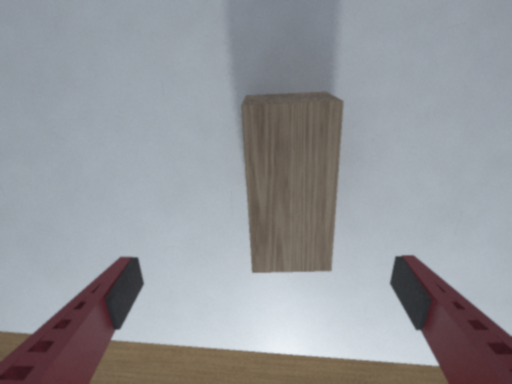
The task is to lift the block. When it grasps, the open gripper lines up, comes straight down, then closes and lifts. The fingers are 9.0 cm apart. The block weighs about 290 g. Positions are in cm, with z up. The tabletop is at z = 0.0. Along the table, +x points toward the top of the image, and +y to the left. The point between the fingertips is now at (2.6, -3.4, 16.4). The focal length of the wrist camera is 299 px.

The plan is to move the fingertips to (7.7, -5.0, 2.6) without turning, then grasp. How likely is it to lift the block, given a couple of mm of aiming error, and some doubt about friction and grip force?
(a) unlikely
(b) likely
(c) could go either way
a

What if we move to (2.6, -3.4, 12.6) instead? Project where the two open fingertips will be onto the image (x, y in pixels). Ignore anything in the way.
(170, 219) and (360, 218)

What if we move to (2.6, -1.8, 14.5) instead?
(122, 240) and (336, 239)

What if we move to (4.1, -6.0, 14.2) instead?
(220, 208) and (444, 206)

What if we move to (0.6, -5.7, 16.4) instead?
(209, 313) and (443, 313)

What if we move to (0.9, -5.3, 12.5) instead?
(214, 248) and (394, 247)

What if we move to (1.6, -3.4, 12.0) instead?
(176, 231) and (354, 230)

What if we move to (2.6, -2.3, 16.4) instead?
(113, 271) and (361, 270)

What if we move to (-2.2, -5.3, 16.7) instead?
(202, 368) and (420, 369)
